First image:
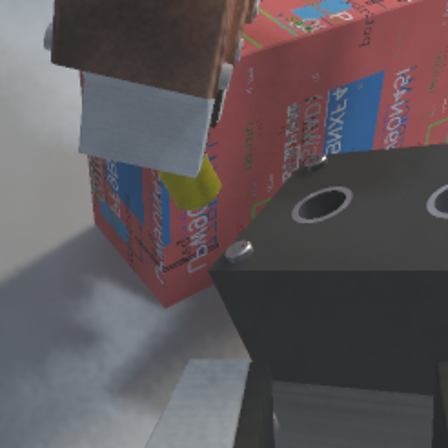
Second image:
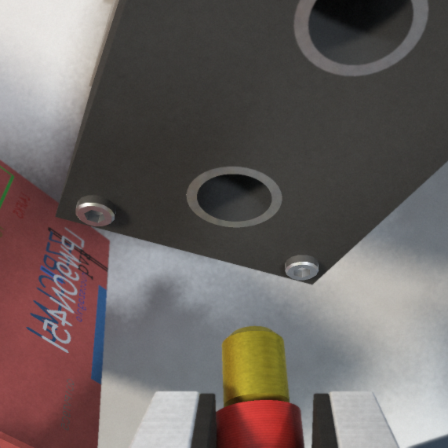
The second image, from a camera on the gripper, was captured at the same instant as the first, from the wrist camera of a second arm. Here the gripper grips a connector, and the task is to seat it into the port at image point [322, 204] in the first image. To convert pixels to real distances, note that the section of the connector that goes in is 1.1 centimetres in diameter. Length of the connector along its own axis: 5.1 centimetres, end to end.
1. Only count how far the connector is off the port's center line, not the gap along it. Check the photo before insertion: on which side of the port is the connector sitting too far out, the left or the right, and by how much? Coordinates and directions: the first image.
The left, 24.4 mm
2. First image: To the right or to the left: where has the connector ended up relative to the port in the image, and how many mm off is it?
To the left, 24.4 mm
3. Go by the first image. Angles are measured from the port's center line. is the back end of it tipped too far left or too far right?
left
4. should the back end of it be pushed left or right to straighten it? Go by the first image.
right
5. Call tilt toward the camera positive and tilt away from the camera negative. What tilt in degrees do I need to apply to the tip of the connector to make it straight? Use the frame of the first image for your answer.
+3°
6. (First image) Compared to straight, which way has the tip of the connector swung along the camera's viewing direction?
Away from the camera
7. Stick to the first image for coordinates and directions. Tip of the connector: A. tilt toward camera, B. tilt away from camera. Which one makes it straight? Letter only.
A
